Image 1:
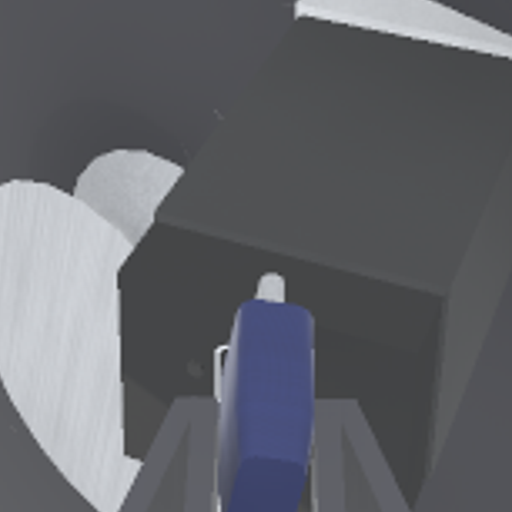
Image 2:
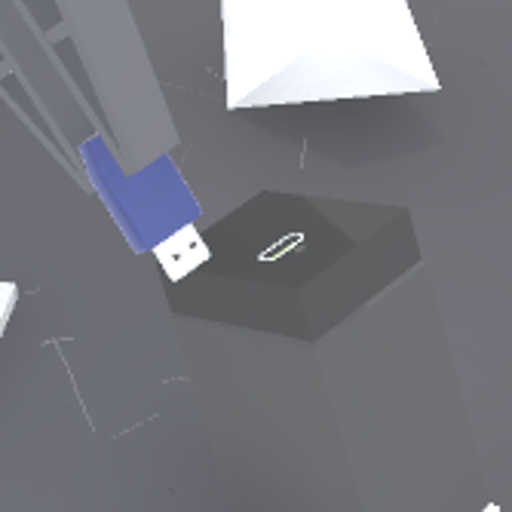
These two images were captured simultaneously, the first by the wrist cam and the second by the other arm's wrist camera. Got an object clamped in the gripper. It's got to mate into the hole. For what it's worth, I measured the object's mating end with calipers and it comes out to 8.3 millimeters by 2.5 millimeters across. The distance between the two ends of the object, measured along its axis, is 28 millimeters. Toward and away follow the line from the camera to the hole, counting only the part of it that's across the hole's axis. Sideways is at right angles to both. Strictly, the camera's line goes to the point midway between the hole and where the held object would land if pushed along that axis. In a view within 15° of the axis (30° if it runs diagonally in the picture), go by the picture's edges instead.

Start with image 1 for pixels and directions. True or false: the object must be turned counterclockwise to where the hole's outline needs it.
True

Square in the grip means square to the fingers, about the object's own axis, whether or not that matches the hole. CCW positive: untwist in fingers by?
+11.0°

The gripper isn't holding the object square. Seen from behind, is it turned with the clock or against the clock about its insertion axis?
It's turned with the clock.

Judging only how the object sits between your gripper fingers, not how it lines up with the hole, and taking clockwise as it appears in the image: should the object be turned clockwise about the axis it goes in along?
No

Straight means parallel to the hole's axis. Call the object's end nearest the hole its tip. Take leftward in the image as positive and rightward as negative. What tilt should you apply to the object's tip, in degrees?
-18.3°

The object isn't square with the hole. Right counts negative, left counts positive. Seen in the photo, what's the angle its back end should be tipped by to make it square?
18.3°

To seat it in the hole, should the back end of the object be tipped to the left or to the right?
left

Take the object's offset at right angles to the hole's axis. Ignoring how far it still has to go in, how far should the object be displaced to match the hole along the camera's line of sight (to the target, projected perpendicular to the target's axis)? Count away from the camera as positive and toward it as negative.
+16.6 mm

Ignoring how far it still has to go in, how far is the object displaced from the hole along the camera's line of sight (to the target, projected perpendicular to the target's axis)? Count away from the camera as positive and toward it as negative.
-16.6 mm

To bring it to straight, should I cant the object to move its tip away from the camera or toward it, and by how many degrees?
Tip toward the camera, 9.7°

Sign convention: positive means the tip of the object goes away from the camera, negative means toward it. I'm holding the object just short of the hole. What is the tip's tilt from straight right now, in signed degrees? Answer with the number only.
9.7

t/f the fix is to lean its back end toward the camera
false
